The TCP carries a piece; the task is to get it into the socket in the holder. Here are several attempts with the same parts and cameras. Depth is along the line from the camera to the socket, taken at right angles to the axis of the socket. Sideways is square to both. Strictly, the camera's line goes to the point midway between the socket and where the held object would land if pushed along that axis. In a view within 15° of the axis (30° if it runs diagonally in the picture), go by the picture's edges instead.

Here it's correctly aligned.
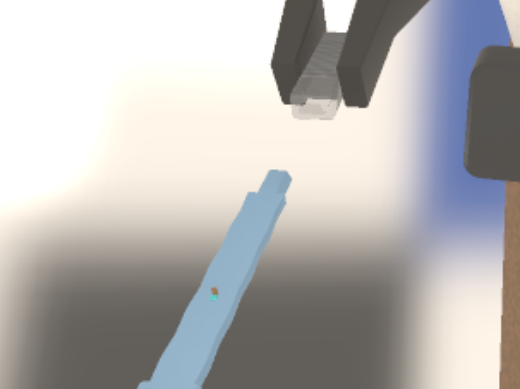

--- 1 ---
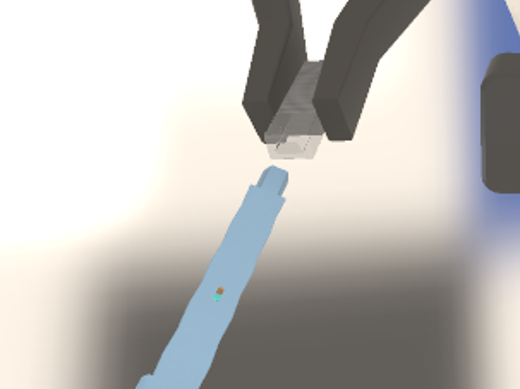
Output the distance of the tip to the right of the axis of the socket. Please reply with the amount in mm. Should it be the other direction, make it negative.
0.2

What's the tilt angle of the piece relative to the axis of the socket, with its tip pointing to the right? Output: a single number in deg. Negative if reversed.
0.0

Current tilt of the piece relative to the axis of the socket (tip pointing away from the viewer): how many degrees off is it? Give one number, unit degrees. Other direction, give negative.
0.0

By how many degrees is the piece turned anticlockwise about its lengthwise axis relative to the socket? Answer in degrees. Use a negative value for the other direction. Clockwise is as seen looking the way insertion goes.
-32.8

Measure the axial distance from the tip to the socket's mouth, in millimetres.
6.1

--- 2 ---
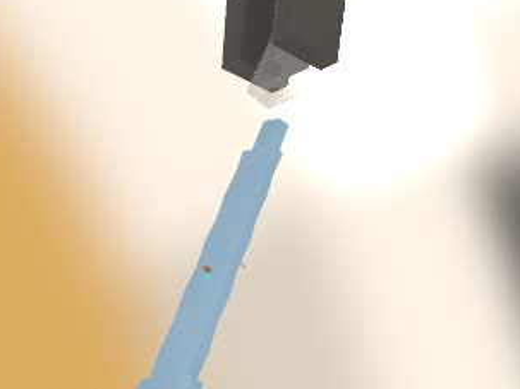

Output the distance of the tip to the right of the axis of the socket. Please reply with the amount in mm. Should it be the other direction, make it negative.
2.0

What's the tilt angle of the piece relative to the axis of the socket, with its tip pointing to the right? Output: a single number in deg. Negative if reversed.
0.0

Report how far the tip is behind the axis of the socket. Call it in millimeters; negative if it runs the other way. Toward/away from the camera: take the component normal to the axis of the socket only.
-8.2

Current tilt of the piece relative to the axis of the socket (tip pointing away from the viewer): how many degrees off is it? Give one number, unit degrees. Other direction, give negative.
0.0

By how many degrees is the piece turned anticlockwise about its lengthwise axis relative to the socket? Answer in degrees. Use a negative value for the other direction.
-14.4

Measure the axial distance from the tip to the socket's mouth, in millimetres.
11.9

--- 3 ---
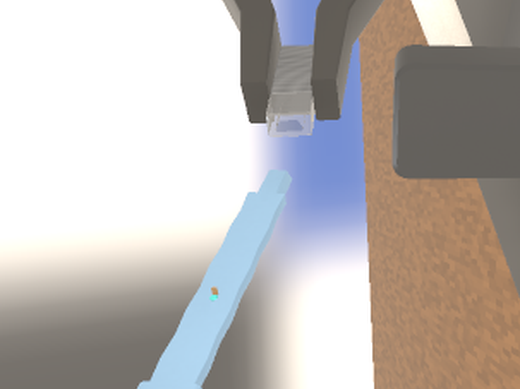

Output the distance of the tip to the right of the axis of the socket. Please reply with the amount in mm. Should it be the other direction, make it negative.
-0.3

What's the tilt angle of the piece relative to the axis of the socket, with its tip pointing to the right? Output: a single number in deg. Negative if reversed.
11.1

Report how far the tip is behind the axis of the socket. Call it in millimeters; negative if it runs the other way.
-1.4

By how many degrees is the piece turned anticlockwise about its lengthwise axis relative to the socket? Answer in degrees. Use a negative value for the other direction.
1.6

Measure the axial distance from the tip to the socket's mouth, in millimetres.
15.3

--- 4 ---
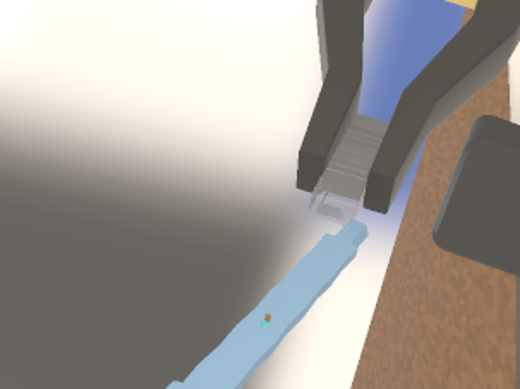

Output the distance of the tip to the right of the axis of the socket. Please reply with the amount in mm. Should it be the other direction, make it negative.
5.0

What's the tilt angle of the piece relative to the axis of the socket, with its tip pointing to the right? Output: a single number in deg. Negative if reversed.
12.9

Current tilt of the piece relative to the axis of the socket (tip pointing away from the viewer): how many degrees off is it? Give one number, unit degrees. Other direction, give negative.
4.4

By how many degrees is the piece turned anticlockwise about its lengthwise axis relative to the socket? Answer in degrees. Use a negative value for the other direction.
0.2

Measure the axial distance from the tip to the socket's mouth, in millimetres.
1.5

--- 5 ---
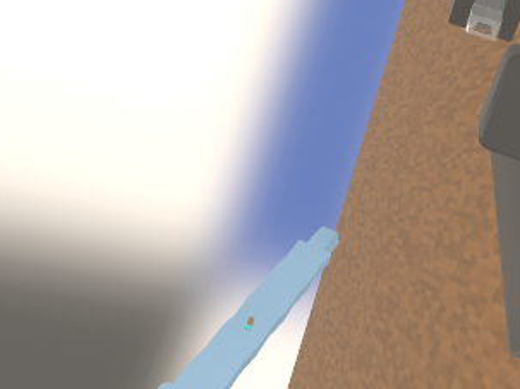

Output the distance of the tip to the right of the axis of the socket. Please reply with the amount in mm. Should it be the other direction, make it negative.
-17.9

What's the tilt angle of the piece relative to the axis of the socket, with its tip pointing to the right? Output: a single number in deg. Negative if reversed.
11.4

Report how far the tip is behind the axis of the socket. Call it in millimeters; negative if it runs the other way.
13.6

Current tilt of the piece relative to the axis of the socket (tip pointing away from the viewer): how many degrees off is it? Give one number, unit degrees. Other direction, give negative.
5.0

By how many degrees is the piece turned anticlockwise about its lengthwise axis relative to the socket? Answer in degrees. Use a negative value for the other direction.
-1.2

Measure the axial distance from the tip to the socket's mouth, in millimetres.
67.0

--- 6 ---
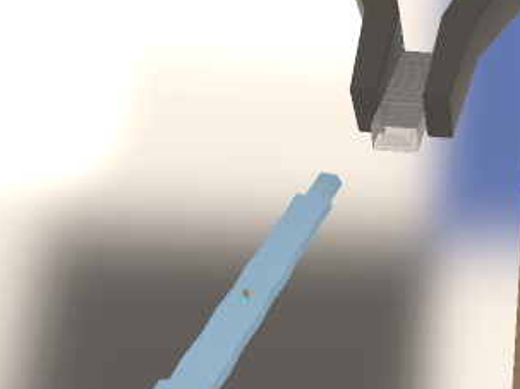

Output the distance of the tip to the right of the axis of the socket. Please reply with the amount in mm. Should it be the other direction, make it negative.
-7.1

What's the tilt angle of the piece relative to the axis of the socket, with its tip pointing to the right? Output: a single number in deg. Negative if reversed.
6.3

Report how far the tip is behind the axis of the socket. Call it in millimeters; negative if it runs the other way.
8.0

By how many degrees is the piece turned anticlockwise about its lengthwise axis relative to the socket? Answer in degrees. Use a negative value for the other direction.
0.8

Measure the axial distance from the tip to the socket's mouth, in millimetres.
4.6

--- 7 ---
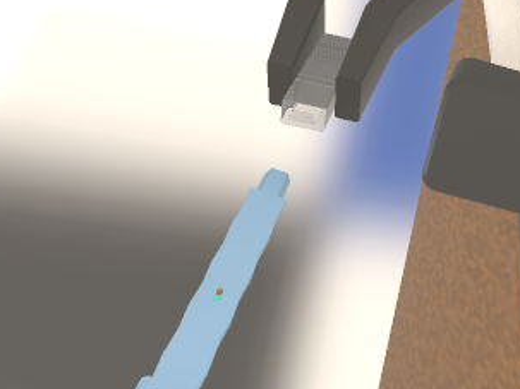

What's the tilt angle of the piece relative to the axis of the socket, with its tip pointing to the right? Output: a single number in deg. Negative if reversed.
-1.4

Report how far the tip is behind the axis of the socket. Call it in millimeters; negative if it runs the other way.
3.2

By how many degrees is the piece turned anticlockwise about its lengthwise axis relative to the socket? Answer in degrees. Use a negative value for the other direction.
-11.0

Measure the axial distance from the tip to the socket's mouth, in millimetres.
11.4
